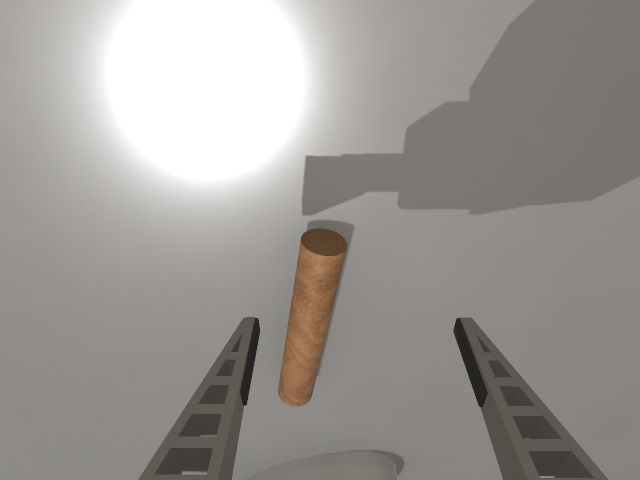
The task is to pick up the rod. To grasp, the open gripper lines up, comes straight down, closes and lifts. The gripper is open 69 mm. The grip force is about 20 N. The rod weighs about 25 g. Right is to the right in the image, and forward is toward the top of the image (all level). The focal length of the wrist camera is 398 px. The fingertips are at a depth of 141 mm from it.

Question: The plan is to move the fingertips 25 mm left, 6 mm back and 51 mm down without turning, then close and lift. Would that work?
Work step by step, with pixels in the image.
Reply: Open fingertips: (221, 251) and (368, 251)
Their height above the table: 9 mm
Way in: clear.
The fingers overlap it by 12 mm from their tips.
Width at the pads: 21 mm
Once gripped, the pads press on it head-on.
Weight: about 25 g
Center of mass: (307, 327), 50 mm horizontally from the middle of where it's gripped
The pads can hold that.
Answer: Yes.
